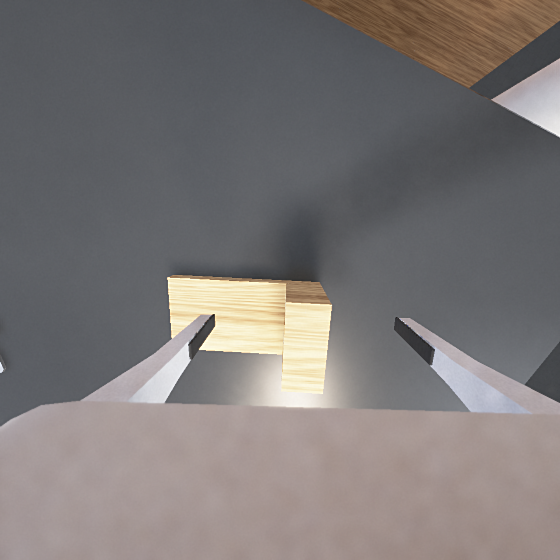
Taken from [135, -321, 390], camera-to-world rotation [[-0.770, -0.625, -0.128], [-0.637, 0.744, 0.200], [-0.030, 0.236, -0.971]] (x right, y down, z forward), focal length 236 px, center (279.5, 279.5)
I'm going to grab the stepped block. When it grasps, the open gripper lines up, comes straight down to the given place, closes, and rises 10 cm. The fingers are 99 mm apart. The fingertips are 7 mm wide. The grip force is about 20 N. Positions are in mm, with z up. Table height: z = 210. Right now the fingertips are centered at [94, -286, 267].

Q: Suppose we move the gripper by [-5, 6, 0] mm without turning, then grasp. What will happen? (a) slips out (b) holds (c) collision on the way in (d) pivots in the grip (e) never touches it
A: e
